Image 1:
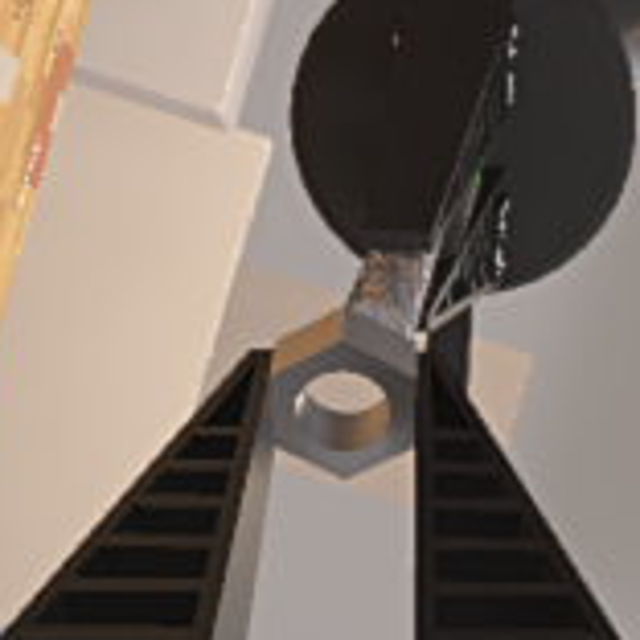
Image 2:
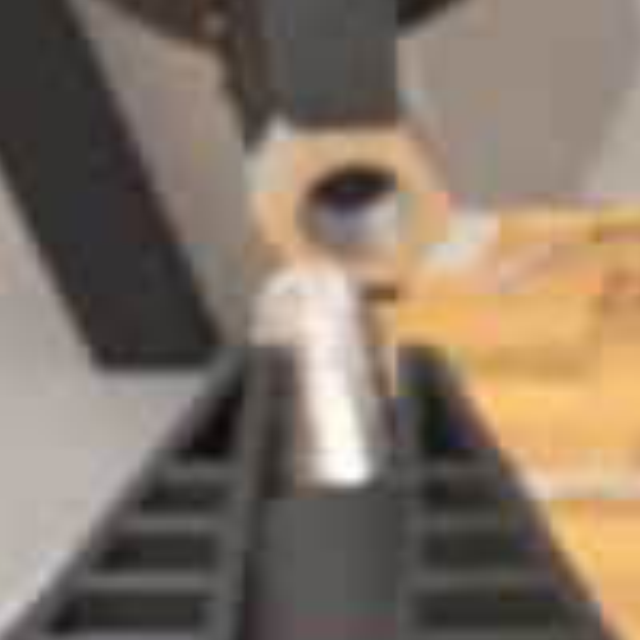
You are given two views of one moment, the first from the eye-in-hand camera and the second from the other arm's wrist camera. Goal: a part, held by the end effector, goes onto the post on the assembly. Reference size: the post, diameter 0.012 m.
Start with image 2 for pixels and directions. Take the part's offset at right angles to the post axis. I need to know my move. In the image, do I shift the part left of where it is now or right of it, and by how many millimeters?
Left of it, 5.5 mm
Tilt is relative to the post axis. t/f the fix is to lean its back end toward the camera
false
